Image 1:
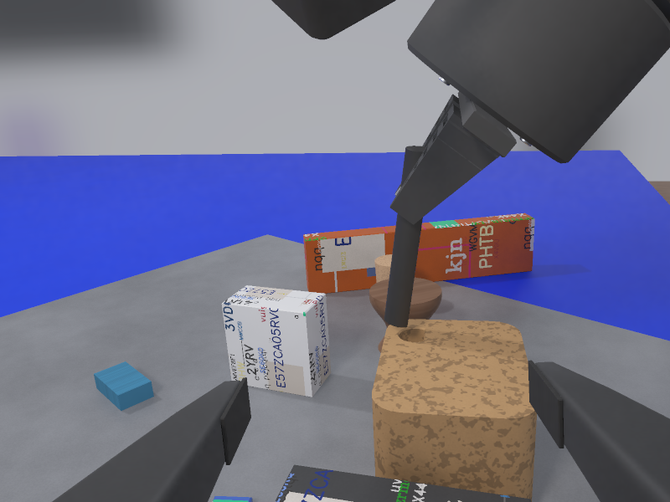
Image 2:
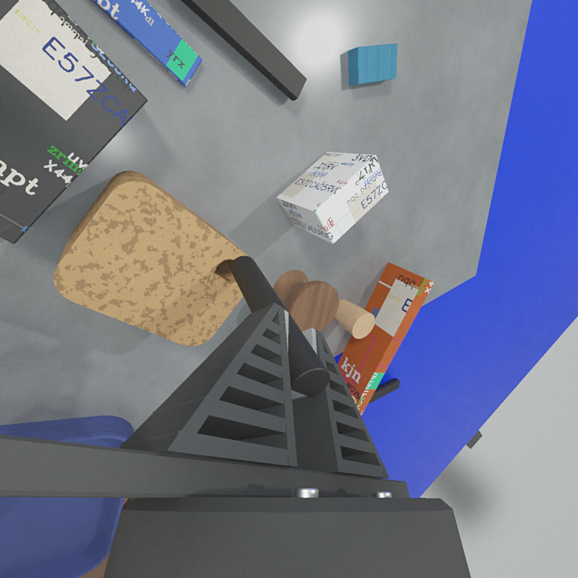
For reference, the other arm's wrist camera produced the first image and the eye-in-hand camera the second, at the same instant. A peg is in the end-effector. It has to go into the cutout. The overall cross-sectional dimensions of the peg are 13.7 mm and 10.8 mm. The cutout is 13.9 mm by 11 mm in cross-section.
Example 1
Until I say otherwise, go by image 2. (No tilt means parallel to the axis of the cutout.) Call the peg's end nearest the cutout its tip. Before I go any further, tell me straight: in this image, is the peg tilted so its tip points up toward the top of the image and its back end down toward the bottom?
Yes
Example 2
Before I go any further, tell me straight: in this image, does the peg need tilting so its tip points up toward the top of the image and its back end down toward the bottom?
No
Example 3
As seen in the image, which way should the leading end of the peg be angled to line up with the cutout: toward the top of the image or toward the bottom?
bottom
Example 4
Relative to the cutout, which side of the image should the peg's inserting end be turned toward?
Left
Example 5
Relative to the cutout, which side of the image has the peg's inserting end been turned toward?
Right
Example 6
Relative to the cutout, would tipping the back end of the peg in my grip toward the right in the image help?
Yes
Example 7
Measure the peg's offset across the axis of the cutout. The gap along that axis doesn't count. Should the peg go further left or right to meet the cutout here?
left
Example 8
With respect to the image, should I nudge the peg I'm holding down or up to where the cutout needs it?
down
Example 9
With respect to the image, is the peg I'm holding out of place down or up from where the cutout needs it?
up
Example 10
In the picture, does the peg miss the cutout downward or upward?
It misses upward in the picture.
